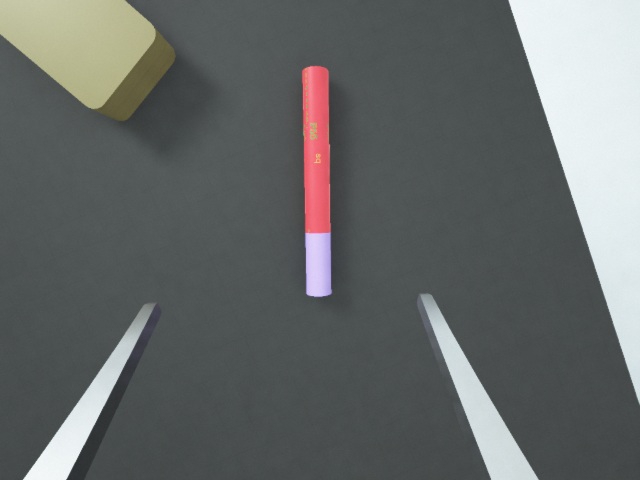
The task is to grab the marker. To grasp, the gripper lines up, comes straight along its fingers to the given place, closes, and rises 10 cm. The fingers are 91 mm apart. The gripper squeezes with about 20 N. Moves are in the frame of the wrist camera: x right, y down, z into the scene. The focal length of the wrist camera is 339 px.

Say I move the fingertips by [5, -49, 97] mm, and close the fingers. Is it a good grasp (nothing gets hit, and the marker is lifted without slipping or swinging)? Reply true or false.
true

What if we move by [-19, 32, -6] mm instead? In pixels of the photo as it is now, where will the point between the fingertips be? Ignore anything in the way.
[231, 400]

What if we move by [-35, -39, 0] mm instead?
[190, 191]
